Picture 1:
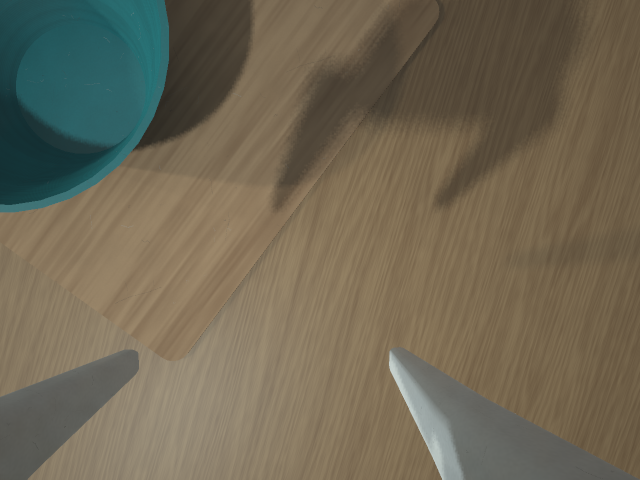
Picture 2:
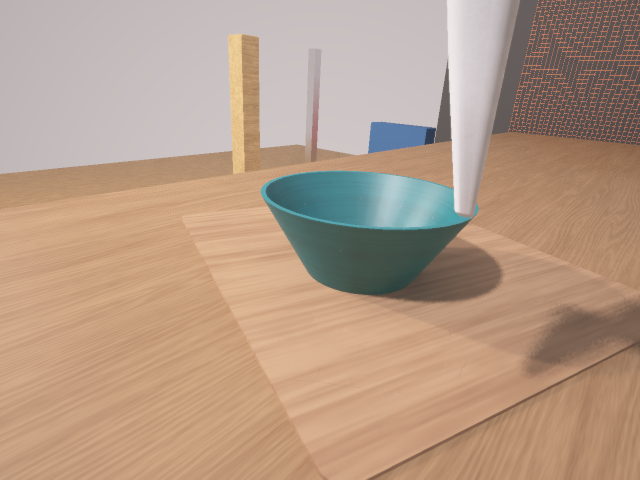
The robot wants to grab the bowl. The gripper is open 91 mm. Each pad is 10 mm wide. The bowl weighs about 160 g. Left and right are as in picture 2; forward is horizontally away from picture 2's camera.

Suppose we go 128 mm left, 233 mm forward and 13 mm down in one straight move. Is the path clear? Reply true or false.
true
